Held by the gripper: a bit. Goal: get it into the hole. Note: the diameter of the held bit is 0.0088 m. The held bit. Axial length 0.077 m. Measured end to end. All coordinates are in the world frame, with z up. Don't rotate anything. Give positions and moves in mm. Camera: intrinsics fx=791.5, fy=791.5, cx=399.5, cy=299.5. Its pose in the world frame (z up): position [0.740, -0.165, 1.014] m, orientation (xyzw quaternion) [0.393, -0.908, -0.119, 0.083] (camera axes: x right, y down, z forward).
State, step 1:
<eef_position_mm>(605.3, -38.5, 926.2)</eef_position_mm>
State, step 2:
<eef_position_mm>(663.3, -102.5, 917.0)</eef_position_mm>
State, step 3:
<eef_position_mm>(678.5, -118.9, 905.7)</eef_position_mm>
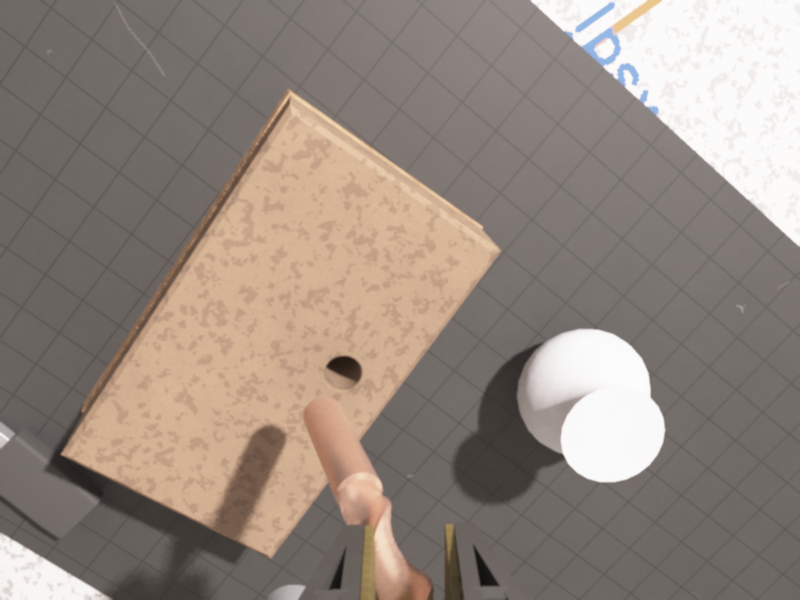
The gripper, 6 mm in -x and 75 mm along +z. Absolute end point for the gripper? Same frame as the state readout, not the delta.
(672.5, -118.9, 980.7)
